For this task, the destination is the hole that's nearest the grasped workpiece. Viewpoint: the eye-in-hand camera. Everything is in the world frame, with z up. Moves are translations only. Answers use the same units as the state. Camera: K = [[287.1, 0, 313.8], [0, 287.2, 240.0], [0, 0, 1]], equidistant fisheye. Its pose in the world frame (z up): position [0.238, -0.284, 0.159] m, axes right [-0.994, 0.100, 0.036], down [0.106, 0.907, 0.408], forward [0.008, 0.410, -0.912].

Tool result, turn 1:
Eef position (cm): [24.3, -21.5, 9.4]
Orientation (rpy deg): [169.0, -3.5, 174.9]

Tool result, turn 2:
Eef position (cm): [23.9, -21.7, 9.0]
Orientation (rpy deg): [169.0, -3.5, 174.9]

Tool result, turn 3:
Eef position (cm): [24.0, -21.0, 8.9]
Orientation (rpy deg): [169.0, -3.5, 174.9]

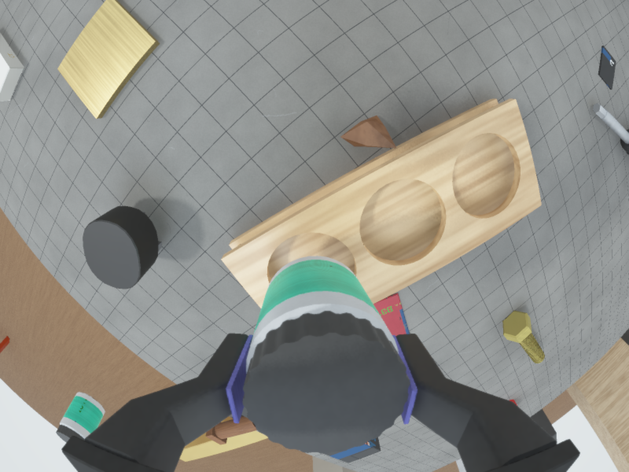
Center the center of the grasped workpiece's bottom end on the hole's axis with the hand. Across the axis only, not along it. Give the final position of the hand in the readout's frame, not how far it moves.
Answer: [24.0, -21.2, 8.9]

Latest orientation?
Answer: [169.0, -3.5, 174.9]
